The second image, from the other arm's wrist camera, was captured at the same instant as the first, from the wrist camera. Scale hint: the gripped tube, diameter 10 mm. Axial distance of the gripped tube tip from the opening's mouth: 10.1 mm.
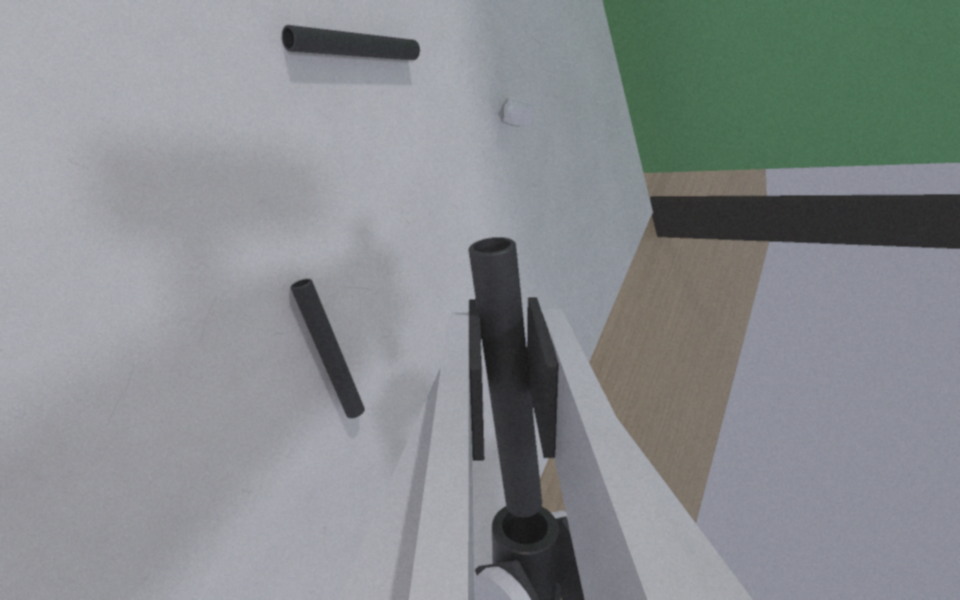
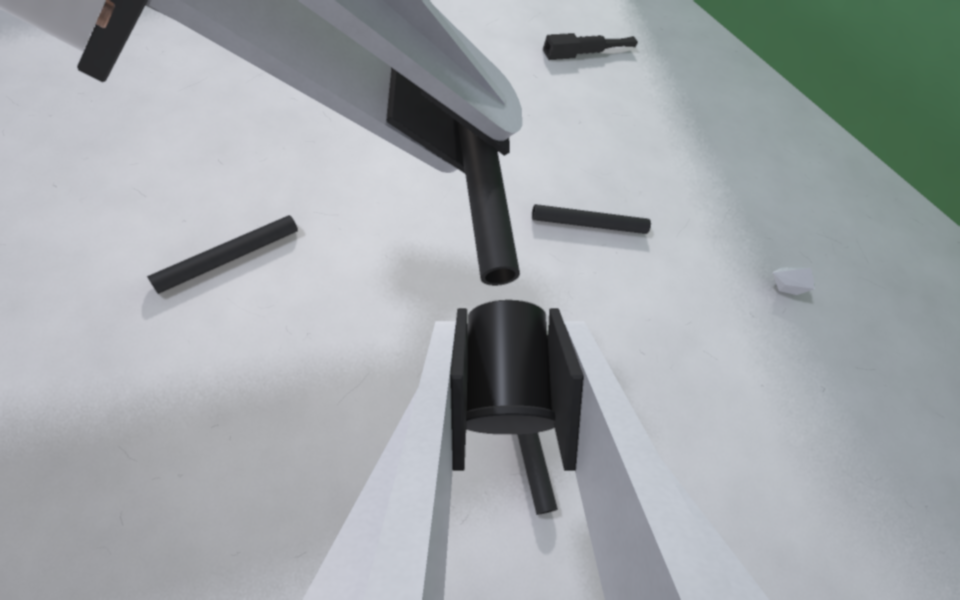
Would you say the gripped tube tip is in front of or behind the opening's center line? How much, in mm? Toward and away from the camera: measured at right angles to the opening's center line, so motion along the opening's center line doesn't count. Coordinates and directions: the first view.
1.6 mm in front
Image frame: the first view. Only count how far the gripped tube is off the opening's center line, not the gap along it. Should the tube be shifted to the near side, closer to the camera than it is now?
No
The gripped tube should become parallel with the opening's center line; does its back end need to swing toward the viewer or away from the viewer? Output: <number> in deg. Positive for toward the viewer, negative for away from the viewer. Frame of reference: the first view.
-5
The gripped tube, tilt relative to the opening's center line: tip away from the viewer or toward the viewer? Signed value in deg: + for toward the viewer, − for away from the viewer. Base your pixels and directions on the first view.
-5
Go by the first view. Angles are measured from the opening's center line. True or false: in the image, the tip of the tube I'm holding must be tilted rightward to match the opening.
False
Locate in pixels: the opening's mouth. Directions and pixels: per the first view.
[524, 525]
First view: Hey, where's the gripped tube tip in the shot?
[523, 501]
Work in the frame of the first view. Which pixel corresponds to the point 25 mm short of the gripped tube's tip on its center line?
[515, 430]
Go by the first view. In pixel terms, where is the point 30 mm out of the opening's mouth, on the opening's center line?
[525, 437]
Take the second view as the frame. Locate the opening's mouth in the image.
[506, 315]
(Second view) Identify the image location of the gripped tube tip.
[500, 276]
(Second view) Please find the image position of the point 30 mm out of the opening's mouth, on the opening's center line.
[504, 211]
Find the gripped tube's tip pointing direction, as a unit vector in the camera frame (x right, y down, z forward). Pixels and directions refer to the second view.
[0.13, 0.89, -0.43]
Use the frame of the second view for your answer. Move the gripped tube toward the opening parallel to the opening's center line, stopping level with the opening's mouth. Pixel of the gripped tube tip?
[501, 313]
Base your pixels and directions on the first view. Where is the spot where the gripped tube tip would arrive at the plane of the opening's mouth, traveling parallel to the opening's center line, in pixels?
[523, 530]
